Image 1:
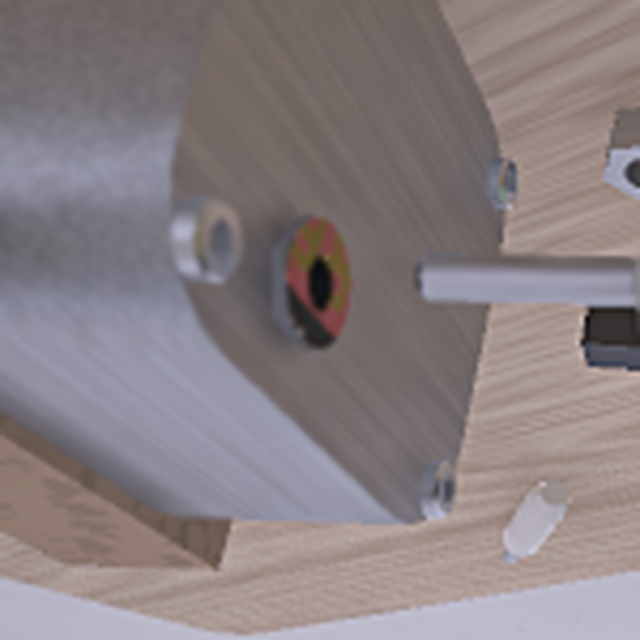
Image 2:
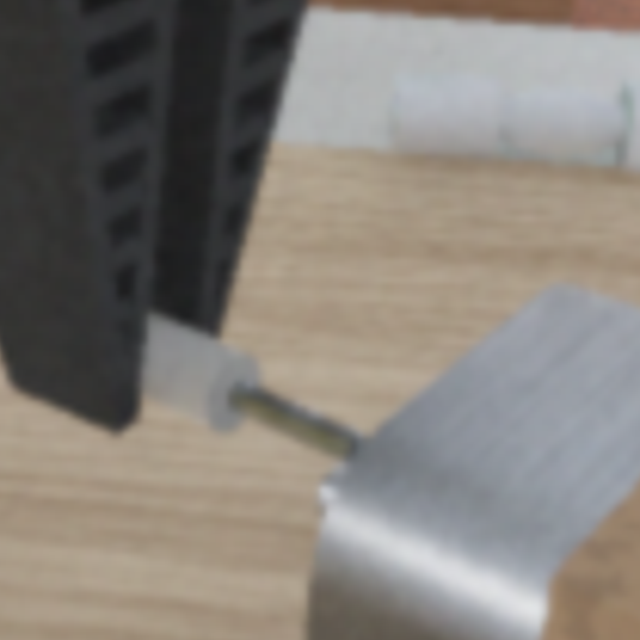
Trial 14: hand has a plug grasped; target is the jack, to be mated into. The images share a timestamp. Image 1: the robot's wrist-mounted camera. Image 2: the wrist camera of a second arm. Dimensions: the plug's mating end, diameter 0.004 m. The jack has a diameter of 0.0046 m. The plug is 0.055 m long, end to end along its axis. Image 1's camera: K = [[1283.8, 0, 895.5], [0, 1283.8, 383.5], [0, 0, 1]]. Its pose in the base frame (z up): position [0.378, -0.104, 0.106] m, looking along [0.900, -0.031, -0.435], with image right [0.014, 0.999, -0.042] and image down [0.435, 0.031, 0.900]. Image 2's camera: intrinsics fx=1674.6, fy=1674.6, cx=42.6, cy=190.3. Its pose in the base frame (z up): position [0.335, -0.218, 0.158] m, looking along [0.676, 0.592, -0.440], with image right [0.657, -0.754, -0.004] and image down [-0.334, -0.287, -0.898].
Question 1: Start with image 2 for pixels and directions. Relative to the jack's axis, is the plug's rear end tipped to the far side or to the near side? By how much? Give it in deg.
far side, 8°
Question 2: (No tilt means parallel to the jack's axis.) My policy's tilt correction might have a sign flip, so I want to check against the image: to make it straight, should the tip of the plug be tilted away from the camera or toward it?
The tip should be tilted away from the camera.
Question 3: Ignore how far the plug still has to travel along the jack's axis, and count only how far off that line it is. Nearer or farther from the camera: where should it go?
nearer
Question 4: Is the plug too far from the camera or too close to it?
Too far from the camera, by 3.6 mm.
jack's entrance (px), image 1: (320, 283)
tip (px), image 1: (420, 276)
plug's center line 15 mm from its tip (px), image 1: (607, 280)
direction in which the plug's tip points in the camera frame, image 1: [-0.99, -0.02, -0.10]
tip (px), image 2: (362, 452)
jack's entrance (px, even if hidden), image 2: (405, 467)
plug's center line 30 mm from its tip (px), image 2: (158, 359)
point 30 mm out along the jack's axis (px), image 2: (171, 365)
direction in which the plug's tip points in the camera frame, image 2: [0.67, 0.26, -0.69]
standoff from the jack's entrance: 6.5 mm
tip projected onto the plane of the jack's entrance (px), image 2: (416, 475)
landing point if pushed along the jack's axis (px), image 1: (341, 273)
